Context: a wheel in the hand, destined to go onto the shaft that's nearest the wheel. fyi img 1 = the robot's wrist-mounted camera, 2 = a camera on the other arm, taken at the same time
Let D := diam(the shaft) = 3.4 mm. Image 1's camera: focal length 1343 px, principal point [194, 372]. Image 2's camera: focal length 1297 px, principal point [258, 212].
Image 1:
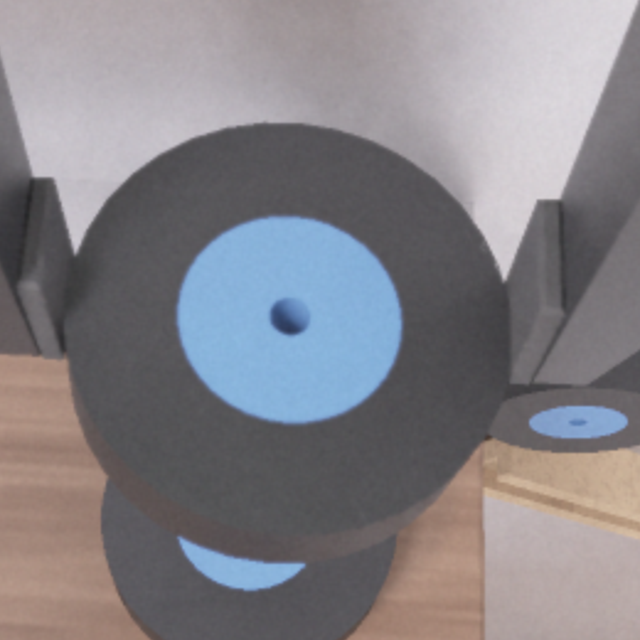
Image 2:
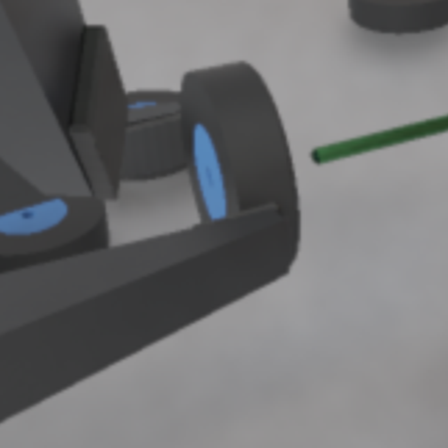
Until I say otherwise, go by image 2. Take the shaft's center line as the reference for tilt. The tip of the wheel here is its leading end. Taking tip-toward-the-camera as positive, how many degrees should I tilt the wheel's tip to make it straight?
-3.2 degrees
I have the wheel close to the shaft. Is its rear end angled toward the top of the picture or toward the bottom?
Top
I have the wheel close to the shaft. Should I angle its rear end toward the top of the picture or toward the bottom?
Bottom
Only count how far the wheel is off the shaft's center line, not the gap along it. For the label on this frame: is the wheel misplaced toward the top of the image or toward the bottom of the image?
Top
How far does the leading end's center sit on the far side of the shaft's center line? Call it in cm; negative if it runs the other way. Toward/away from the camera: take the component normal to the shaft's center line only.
0.12
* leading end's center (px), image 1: [276, 362]
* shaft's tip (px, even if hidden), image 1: [259, 393]
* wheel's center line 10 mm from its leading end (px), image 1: [288, 321]
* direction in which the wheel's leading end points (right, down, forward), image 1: [-0.05, 0.36, 0.93]
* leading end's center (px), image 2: [265, 165]
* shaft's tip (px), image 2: [312, 157]
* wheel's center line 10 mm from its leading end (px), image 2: [215, 176]
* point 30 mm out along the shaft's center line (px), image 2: [163, 195]
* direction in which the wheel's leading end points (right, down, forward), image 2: [0.95, -0.22, 0.23]
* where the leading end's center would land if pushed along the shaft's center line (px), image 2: [309, 154]
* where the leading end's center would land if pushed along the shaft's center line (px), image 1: [273, 395]
